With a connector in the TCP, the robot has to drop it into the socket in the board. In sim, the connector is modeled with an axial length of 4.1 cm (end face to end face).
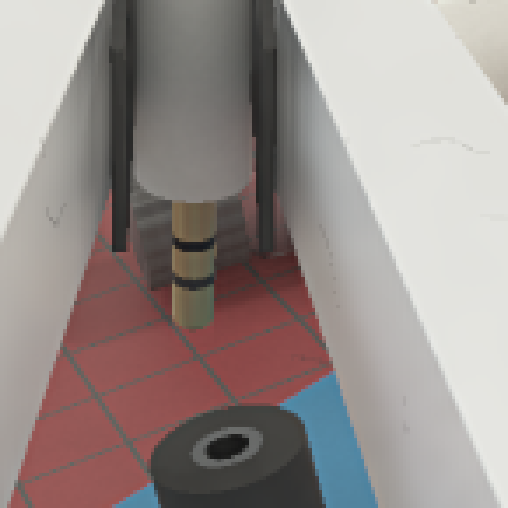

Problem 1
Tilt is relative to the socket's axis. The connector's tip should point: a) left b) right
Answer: b
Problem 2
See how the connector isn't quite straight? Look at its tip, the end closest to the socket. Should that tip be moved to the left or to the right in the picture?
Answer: Right
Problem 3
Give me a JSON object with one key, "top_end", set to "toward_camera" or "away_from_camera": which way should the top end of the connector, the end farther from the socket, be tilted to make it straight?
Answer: {"top_end": "away_from_camera"}
